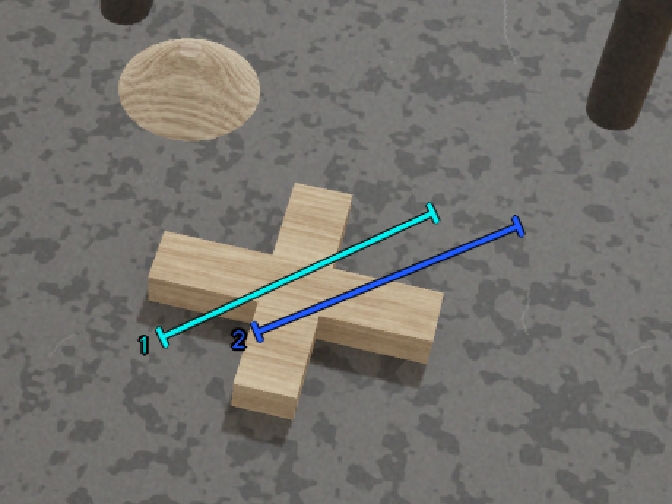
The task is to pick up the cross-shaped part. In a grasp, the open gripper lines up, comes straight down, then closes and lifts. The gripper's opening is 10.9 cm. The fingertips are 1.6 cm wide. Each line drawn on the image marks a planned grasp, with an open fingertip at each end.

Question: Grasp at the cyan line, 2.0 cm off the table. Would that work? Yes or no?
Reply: No
